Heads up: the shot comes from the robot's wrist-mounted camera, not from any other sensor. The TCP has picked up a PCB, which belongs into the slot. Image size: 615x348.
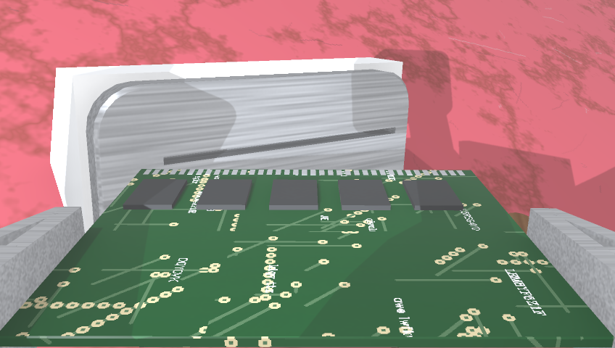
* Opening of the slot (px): [295, 143]
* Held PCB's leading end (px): [306, 172]
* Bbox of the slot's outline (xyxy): [168, 127, 392, 164]
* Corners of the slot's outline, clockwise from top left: [168, 156], [392, 127], [392, 133], [168, 164]
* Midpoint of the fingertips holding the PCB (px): [306, 236]
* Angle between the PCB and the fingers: 0°
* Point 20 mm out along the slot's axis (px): [338, 160]
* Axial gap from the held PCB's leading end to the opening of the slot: 25.4 mm
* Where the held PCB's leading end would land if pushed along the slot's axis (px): [252, 148]

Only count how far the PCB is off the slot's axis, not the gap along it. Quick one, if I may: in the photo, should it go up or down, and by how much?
Up, 5.8 mm

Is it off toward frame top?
No

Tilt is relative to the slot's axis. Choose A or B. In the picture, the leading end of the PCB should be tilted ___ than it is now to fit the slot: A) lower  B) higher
A

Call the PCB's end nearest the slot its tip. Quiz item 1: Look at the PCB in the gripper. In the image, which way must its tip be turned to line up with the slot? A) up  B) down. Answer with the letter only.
B

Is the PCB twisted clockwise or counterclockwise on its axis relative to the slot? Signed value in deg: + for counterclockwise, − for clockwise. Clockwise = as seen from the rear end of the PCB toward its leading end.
2

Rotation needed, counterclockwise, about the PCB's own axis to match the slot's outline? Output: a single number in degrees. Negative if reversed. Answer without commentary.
-2

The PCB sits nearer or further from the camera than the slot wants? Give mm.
Nearer, 12.5 mm.

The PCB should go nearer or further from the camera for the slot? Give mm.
Further, 12.5 mm.

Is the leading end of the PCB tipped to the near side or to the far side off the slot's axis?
Far side

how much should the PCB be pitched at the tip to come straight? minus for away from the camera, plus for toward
+31°
